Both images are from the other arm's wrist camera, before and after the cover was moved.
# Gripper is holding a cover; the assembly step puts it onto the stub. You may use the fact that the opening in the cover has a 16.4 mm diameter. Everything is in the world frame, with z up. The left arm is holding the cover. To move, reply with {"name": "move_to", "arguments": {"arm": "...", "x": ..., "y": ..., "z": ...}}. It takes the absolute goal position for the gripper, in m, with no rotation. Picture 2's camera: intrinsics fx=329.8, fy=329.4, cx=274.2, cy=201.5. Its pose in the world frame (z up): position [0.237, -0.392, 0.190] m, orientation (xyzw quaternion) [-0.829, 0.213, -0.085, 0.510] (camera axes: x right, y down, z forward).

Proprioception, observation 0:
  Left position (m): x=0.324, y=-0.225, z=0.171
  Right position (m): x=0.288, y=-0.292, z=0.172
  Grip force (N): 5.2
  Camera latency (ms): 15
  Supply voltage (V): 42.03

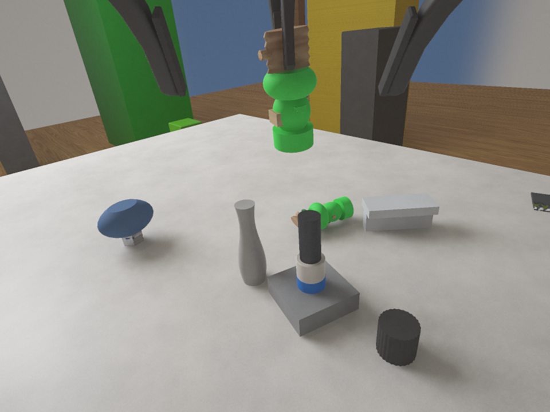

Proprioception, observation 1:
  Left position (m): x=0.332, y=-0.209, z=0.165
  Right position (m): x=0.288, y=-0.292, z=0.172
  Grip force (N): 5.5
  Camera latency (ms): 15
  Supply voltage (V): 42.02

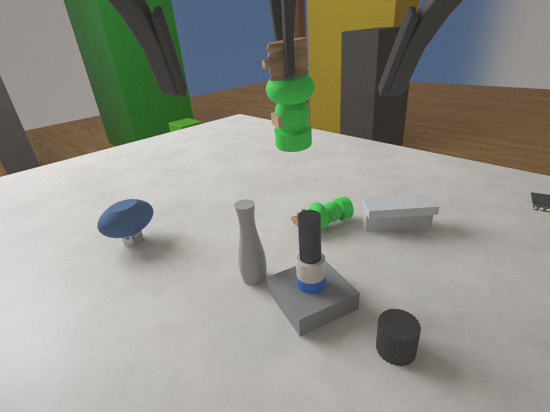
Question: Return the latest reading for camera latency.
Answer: 15 ms

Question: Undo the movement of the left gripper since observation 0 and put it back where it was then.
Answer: {"name": "move_to", "arguments": {"arm": "left", "x": 0.324, "y": -0.225, "z": 0.171}}

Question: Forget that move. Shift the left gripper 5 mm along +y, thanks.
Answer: {"name": "move_to", "arguments": {"arm": "left", "x": 0.332, "y": -0.204, "z": 0.165}}
